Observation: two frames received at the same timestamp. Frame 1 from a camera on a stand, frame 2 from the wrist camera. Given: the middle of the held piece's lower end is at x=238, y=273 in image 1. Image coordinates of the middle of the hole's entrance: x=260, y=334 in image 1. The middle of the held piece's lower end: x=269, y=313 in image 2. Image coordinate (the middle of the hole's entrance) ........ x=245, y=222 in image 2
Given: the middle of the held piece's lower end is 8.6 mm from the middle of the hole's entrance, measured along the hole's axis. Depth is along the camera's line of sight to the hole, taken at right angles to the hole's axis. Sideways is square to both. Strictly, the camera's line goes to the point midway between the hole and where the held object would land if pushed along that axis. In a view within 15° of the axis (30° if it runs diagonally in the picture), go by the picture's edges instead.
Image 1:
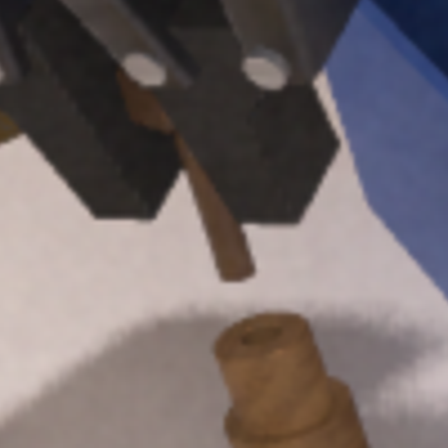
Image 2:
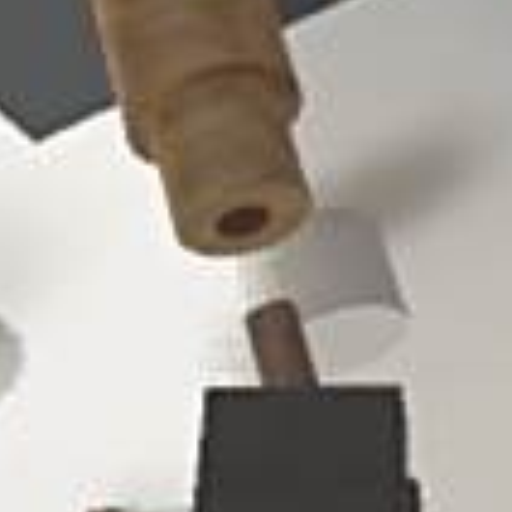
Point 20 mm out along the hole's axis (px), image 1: x=208, y=189
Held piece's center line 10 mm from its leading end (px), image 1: x=214, y=200
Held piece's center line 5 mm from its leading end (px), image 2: x=286, y=370
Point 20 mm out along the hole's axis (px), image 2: x=309, y=444
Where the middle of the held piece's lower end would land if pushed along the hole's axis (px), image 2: x=243, y=222
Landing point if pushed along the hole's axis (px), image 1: x=260, y=335
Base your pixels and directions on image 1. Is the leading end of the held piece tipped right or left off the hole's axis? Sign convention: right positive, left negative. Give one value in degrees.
-2
